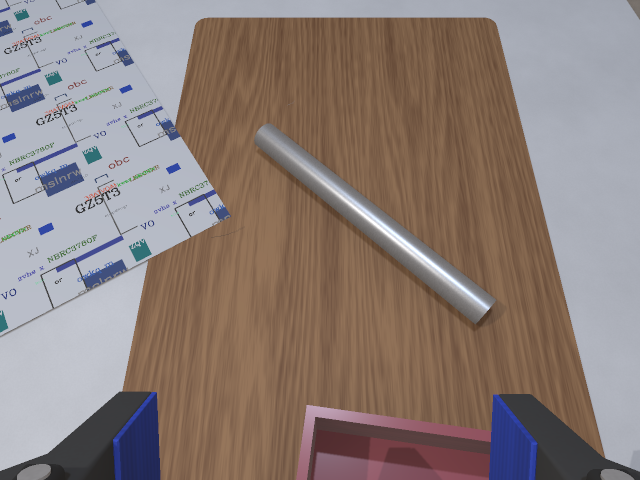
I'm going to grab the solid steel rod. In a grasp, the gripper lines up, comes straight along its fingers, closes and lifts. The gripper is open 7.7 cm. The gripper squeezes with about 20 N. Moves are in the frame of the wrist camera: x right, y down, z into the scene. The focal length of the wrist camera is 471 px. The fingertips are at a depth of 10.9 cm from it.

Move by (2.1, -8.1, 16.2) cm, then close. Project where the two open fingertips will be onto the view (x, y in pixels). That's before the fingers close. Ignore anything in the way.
(291, 179) and (425, 179)

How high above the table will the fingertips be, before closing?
2.1 cm

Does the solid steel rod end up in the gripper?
No.
